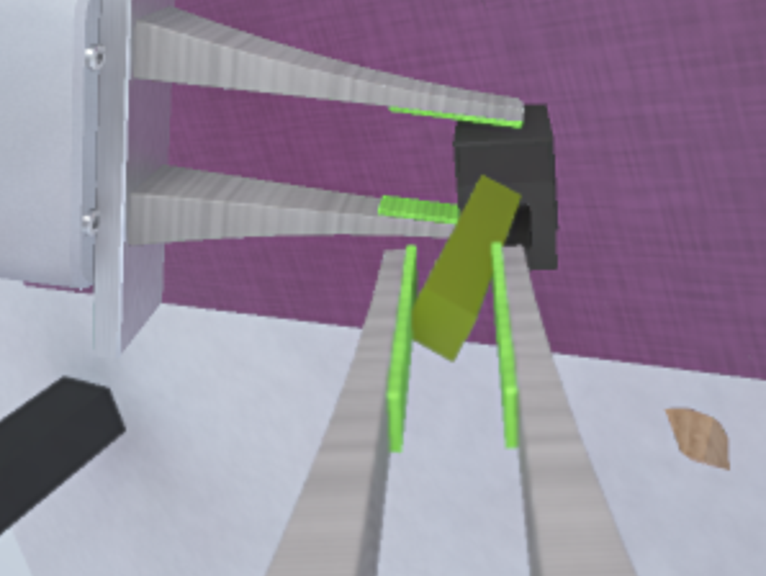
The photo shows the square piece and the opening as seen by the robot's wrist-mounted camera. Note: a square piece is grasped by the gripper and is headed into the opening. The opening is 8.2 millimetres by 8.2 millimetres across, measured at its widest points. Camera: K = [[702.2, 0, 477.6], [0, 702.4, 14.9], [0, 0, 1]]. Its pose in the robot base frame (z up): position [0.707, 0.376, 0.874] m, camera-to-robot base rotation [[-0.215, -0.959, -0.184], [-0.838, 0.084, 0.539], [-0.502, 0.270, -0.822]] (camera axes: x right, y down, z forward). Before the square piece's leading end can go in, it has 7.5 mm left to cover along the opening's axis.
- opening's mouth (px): (507, 228)
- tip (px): (492, 203)
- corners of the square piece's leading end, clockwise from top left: (481, 174), (522, 195), (503, 231), (464, 210)
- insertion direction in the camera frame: [0.03, -0.19, 0.98]
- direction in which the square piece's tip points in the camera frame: [0.22, -0.19, 0.96]
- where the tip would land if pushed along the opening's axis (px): (492, 183)

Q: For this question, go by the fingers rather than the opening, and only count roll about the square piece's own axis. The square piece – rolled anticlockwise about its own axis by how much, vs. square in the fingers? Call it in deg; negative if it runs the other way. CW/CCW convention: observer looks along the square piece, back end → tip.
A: -26

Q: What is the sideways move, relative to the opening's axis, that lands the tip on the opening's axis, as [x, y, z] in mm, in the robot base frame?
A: [-8.7, -0.7, -0.4]

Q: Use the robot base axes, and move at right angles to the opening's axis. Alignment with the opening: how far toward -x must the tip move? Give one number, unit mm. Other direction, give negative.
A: 8.7

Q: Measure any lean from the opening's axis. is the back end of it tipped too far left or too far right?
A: left

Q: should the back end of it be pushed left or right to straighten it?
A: right

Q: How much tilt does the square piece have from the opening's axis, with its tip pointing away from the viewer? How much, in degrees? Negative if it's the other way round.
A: 0

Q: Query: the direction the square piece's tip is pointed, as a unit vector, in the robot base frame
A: [-0.04, 0.32, -0.95]

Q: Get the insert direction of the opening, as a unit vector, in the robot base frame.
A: [0.00, 0.49, -0.87]

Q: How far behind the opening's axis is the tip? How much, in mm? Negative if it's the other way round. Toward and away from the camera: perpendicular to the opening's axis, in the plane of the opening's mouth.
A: -8.4

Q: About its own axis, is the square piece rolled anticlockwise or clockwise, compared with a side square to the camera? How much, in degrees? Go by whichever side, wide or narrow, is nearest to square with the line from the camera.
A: 3 degrees clockwise

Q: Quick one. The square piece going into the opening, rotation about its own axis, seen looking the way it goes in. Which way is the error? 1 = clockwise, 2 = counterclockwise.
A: 1

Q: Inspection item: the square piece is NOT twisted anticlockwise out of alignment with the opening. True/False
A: True
